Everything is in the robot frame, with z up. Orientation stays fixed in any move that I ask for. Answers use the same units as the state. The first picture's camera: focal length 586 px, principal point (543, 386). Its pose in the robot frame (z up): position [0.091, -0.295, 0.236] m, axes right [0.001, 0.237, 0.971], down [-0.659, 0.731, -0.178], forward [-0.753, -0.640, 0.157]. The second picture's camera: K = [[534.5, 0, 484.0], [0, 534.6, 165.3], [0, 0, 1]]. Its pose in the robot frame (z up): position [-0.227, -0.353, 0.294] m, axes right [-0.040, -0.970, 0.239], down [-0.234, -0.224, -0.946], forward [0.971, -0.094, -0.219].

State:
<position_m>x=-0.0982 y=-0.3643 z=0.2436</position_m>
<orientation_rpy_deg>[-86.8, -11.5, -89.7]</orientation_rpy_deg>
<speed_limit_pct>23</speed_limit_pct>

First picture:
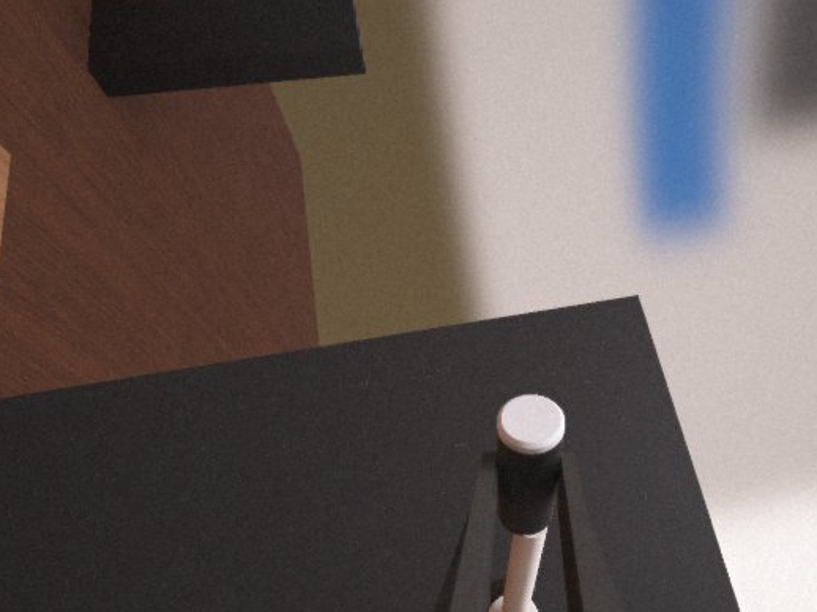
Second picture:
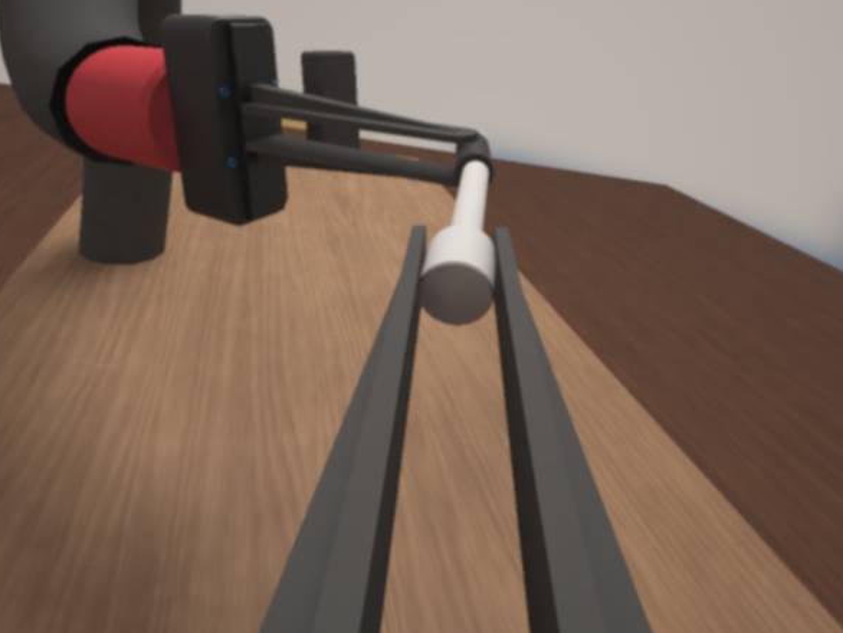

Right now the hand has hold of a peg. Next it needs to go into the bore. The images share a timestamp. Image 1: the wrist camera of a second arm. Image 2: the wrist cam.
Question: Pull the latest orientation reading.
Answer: [-86.8, -11.5, -89.7]
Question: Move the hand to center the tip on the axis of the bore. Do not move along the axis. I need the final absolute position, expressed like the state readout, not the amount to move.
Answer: x=-0.0981 y=-0.3646 z=0.2417
